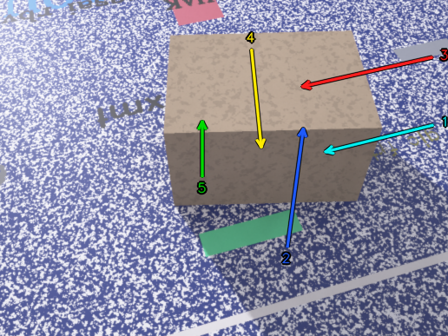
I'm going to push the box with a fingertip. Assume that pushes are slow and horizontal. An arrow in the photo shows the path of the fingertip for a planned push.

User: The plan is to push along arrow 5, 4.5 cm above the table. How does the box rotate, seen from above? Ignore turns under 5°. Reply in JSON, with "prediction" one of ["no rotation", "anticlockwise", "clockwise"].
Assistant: {"prediction": "clockwise"}
